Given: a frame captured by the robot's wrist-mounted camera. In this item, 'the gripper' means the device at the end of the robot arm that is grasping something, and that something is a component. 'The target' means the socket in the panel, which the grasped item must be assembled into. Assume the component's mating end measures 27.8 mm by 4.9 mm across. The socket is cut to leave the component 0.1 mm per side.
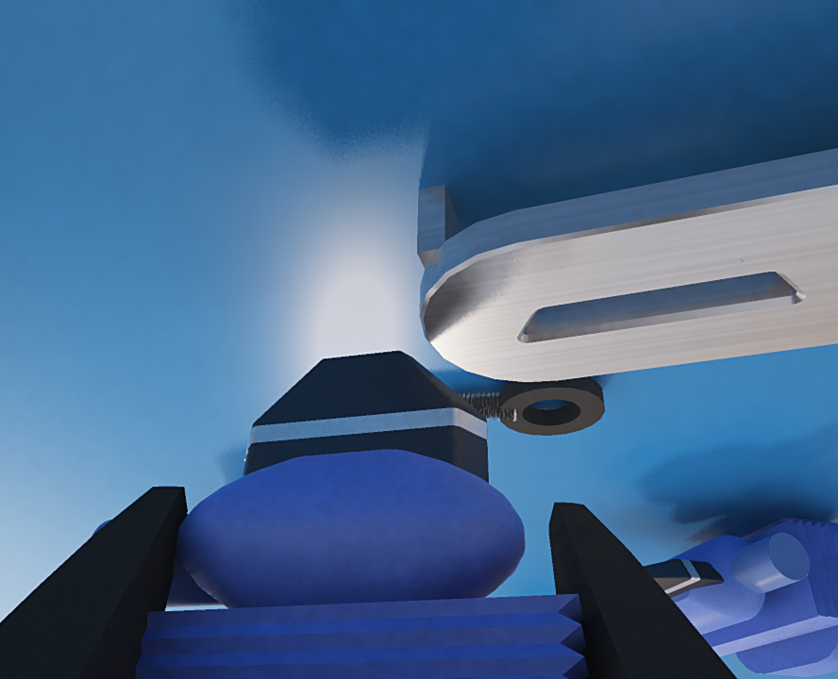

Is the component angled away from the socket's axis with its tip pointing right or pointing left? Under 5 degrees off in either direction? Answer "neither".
neither
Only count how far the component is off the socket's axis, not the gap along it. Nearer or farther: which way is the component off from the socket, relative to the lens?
Farther
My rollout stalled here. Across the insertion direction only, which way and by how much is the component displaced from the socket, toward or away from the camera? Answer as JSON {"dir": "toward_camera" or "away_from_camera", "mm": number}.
{"dir": "away_from_camera", "mm": 7.1}
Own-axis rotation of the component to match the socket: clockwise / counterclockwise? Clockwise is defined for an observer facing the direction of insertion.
counterclockwise
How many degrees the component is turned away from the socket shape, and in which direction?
4° clockwise
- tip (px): (362, 358)
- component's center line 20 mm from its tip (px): (351, 527)
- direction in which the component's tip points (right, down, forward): [0.01, -0.84, 0.54]
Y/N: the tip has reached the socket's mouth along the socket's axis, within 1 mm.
yes
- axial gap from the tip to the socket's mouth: 0.1 mm
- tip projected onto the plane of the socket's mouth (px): (362, 357)
